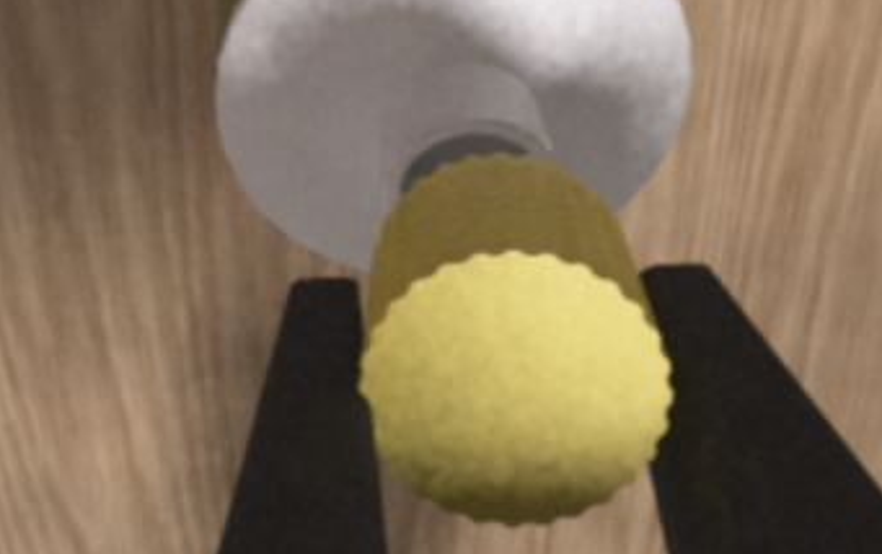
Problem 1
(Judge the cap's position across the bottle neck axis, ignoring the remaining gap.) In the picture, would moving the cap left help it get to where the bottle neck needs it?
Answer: Yes
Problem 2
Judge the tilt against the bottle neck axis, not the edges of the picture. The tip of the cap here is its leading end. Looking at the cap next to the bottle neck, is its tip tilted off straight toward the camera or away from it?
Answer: Its tip is tilted off away from the camera.
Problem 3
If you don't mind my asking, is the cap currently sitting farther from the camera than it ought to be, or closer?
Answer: closer
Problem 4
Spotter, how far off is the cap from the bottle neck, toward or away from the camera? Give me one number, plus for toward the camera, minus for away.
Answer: +4.9 mm
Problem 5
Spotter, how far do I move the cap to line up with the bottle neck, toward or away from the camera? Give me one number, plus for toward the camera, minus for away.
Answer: -4.9 mm
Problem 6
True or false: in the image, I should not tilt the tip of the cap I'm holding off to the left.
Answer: False
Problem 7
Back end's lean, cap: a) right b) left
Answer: b
